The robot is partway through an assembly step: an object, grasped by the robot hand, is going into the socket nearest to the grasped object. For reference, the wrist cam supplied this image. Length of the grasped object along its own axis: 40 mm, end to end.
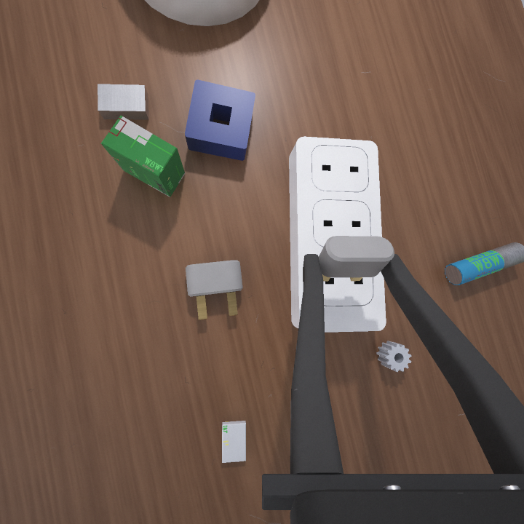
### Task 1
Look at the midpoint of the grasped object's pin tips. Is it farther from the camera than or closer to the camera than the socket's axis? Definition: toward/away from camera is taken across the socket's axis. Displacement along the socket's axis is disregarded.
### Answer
Closer
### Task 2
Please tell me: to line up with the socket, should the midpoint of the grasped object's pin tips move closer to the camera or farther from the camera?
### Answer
Farther
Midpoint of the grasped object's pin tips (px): (338, 278)
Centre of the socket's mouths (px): (344, 281)
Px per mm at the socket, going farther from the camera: 1.3
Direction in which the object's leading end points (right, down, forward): [-0.09, 0.51, 0.86]
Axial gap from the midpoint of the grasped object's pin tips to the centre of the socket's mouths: 13.2 mm
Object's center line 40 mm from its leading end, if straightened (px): (367, 276)
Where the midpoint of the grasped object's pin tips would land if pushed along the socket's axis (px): (331, 279)
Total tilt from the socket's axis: 24.6°
